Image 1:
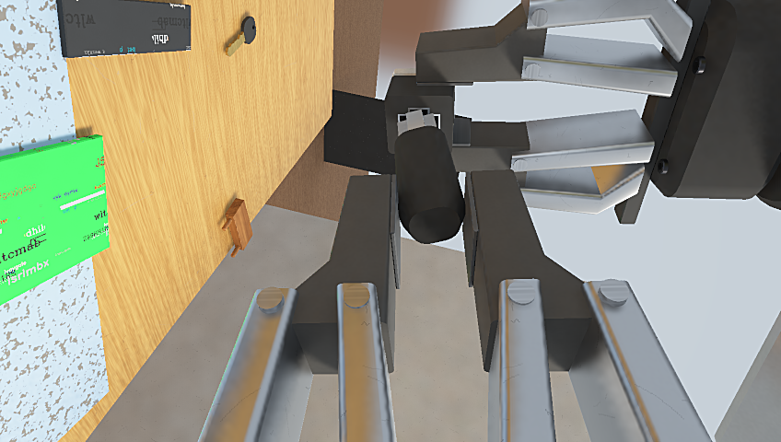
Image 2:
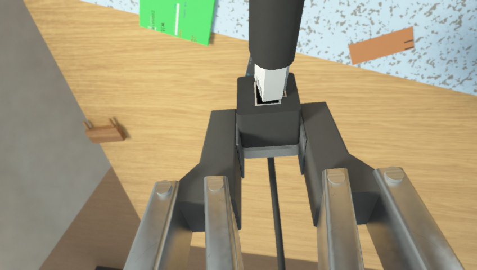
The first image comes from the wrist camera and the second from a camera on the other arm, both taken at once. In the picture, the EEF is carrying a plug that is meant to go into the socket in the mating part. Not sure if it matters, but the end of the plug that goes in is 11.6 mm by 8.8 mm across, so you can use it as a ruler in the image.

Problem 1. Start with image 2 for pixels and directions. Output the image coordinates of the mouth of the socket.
(266,92)
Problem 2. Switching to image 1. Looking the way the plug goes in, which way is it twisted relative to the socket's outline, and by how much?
Counterclockwise, 12°
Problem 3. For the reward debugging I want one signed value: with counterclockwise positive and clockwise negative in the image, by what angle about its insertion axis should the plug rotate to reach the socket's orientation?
-12°
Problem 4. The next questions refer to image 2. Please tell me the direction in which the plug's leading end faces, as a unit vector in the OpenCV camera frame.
[0.02, 0.57, 0.82]
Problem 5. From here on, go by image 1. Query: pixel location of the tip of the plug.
(417,126)
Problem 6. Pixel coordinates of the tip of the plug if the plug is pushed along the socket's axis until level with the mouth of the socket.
(417,125)
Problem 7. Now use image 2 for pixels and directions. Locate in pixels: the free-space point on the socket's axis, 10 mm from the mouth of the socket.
(265,67)
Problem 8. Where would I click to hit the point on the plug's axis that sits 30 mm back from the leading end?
(275,6)
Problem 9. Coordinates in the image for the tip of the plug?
(267,88)
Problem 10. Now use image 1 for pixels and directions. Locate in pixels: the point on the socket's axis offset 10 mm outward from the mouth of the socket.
(416,141)
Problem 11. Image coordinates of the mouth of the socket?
(419,126)
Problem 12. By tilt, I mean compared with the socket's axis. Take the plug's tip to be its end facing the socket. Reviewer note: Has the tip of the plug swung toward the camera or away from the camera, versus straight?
The tip has swung 7° away from the camera.
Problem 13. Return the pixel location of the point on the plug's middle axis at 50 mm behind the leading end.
(432,210)
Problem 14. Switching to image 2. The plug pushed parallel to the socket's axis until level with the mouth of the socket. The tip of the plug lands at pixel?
(268,91)
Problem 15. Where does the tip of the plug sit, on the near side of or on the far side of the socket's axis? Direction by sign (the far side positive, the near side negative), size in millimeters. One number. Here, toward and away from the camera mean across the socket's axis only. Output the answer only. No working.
+0.4
